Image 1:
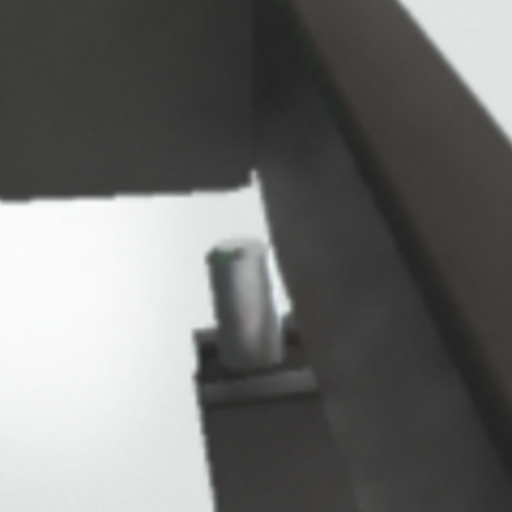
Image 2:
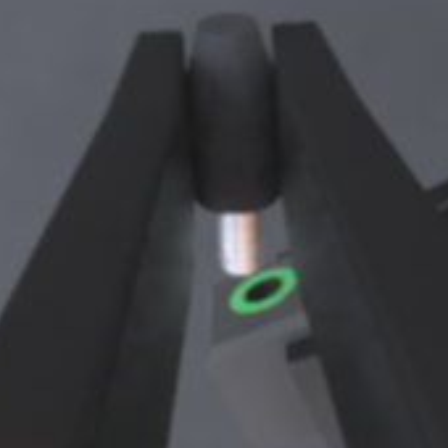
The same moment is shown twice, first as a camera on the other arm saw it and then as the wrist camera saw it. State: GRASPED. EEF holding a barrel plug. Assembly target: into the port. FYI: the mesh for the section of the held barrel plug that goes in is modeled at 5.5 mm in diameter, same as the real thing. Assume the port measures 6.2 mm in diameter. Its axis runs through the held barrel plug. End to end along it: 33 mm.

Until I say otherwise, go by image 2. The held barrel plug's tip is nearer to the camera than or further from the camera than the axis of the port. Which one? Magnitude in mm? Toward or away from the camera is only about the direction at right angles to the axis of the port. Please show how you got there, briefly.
Image 2: tip at (242, 267), port at (263, 290)
Image 1: tip at (235, 242), port at (101, 143)
Let g be the gap along the axis, d the offset away from image 2's camera, and s the offset to the right in image 2
s ≈ -1.0 mm
In image 2 it looks 3.8 mm out along the axis: 0.89 g + 0.46 d = 3.8
In image 1 it looks 10.6 mm across the axis (right is positive): -0.98 d - 0.21 s = 10.6
Solving: g = 9.7 mm, d = -10.6 mm
Answer: nearer, 10.6 mm
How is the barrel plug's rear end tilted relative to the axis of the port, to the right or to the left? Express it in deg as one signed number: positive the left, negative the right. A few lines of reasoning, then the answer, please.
Tip at (242, 267)
30 mm back along its center line: (228, 48)
If it were straight, that would be at (138, 62)
The difference has a component of 84.8 px to the right
At about 8.57 px/mm, that's 84.8 / 8.57 = 9.9 mm
Its rear end leans asin(9.9 / 30) = 19° that way, so its tip points to the left
Answer: -19
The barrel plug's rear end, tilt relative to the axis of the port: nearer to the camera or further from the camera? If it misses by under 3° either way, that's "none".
nearer
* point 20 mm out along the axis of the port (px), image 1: (113, 340)
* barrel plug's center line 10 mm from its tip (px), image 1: (252, 355)
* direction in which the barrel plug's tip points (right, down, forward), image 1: [-0.15, -0.99, -0.08]
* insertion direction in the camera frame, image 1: [-0.03, -0.90, -0.43]
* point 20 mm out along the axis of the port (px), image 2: (202, 171)
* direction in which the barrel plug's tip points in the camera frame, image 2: [0.05, 0.91, 0.41]
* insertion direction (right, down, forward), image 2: [0.41, 0.87, 0.29]
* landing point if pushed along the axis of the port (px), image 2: (273, 326)
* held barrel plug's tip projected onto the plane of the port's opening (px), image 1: (234, 142)
